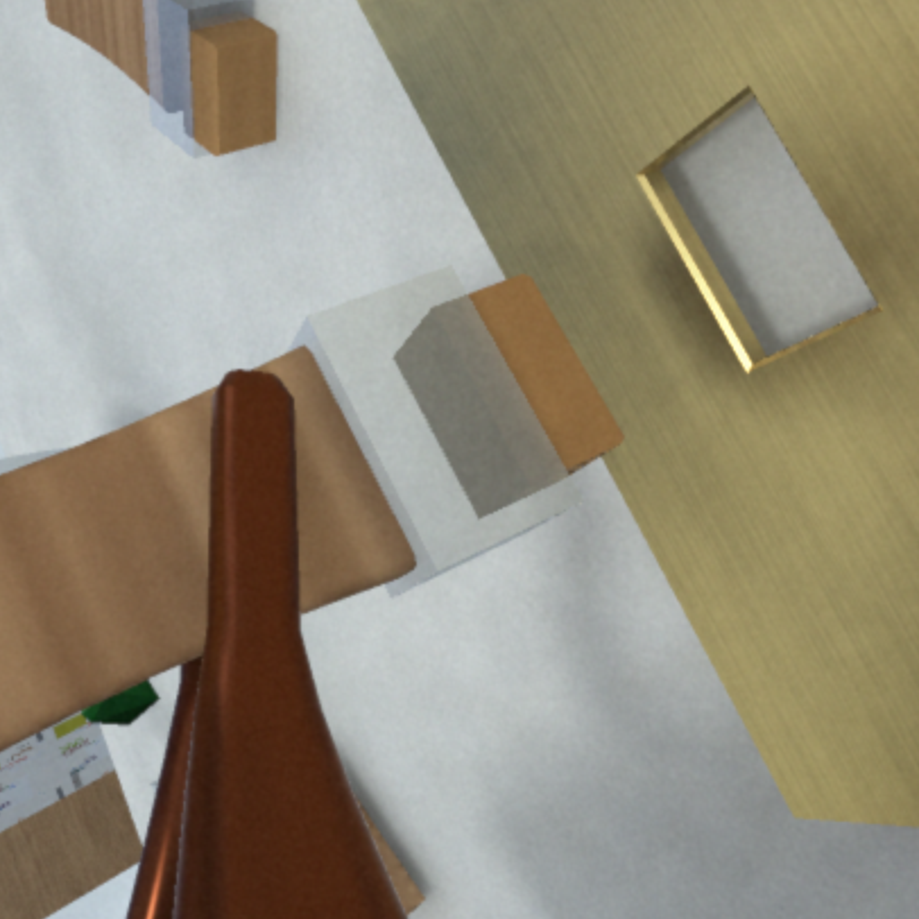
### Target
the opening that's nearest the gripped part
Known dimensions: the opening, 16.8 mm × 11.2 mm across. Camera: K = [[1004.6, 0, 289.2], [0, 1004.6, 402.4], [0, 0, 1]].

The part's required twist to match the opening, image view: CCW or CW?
CW
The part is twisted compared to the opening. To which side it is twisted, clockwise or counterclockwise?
Counterclockwise
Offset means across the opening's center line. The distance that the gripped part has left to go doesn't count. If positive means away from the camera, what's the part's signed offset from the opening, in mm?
+13.0 mm
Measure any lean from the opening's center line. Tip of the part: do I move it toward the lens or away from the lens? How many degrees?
Away from the lens, 5°
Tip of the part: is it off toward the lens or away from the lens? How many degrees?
Toward the lens, 5°
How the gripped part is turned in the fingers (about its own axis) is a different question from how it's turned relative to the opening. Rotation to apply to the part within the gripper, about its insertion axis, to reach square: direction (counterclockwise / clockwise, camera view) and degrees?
counterclockwise, 8°
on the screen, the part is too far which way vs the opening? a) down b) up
a
